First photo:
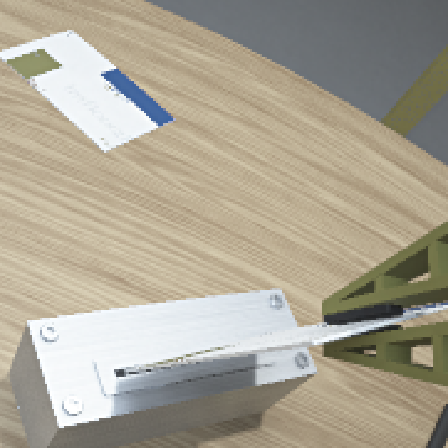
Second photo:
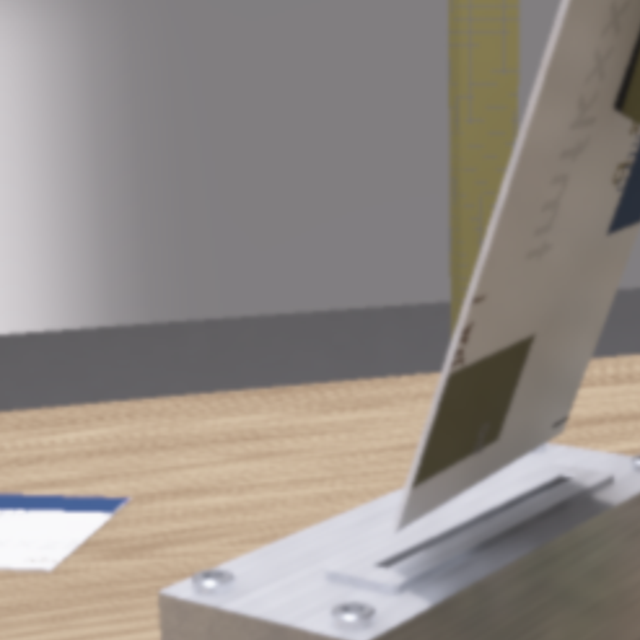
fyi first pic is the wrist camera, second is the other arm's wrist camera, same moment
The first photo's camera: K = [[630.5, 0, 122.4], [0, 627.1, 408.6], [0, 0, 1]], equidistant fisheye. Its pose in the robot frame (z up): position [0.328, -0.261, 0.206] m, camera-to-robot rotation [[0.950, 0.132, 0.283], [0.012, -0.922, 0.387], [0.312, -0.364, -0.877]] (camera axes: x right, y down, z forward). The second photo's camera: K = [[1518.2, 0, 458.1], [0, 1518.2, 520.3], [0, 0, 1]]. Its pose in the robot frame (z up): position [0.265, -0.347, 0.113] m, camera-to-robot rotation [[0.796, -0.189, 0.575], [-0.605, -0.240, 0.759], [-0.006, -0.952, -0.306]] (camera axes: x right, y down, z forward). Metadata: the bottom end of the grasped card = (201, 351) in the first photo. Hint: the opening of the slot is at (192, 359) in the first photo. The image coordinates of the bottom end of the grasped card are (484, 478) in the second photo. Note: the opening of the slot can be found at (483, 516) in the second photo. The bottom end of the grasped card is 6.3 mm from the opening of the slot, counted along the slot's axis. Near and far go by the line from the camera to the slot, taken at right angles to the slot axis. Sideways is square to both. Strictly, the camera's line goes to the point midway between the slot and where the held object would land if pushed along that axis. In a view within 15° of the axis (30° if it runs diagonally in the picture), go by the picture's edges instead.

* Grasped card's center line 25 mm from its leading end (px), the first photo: (245, 344)
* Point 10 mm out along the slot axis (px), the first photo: (205, 345)
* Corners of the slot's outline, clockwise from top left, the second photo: (374, 564), (562, 474), (574, 476), (387, 567)
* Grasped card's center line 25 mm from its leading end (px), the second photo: (534, 337)
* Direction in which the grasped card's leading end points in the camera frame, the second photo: [-0.29, 0.82, 0.49]
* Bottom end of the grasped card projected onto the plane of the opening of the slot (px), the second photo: (484, 516)
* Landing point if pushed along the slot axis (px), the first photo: (193, 360)
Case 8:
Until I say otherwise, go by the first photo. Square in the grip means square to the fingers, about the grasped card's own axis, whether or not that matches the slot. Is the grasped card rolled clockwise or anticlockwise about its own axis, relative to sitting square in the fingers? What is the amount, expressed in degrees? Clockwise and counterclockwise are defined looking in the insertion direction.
16° anticlockwise
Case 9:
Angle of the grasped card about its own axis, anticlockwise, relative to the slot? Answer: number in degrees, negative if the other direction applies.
+4
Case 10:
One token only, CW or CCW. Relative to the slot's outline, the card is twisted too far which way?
CCW
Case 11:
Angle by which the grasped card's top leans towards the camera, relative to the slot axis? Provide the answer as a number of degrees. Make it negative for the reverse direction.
+12
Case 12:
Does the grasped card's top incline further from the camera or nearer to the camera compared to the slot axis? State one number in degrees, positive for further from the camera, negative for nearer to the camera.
-12
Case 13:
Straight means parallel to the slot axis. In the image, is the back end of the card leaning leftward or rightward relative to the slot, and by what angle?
Rightward, 17°
